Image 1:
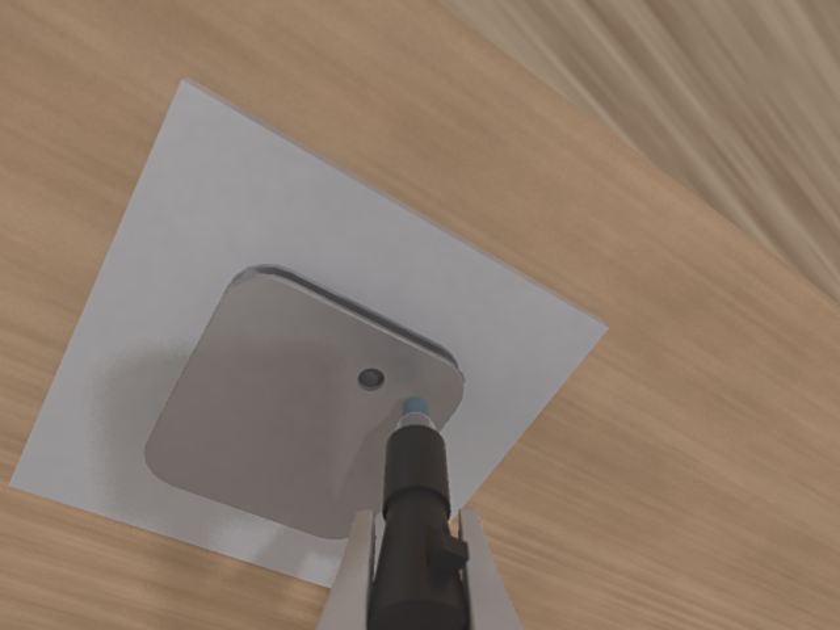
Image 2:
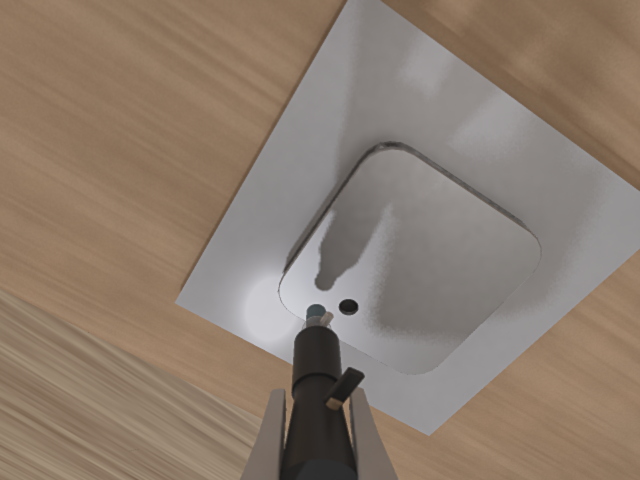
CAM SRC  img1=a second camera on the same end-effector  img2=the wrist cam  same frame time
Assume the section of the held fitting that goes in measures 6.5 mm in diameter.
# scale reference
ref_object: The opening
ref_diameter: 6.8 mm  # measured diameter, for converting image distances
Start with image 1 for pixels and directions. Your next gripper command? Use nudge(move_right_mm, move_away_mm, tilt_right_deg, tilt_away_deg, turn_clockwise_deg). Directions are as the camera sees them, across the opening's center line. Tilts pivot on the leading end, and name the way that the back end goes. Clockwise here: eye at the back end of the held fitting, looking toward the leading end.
nudge(-10.1, -4.0, 5, 0, 0)
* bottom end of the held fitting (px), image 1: [415, 406]
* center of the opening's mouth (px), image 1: [371, 379]
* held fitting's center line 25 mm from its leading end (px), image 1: [416, 477]
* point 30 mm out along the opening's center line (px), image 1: [375, 458]
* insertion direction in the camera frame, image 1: [-0.11, -0.44, 0.89]
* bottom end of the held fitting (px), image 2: [316, 311]
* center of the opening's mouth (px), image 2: [348, 307]
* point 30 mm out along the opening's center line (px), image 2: [347, 369]
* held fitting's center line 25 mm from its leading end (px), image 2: [317, 366]
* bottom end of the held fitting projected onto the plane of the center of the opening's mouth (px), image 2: [318, 297]
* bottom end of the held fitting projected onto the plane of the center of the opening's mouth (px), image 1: [412, 388]
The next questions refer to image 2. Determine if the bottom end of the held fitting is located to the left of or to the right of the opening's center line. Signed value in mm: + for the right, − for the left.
-10.5
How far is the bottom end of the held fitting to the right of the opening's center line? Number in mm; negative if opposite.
-10.5
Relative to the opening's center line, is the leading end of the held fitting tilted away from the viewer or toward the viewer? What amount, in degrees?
0°
